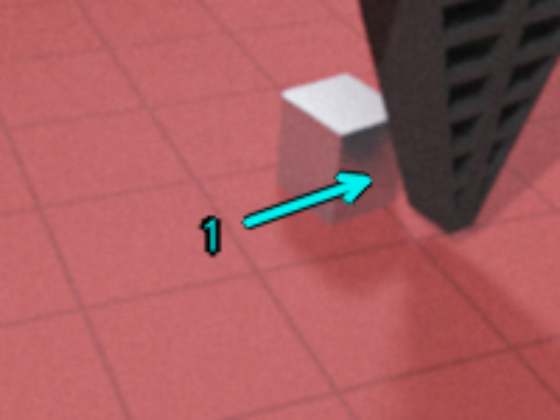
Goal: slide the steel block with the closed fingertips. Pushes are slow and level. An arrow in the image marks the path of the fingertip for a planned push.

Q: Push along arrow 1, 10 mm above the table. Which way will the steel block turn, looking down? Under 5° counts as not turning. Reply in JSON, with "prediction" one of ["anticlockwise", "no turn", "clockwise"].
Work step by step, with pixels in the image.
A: The push goes from [247, 222] to [365, 180].
In the image, it goes mostly right.
The center of mass is at [339, 148]. Projected to the push's height, it's at [337, 164].
The push's line passes below the center of mass.
Pushing right, below the center of mass, turns it counterclockwise.
Answer: {"prediction": "anticlockwise"}
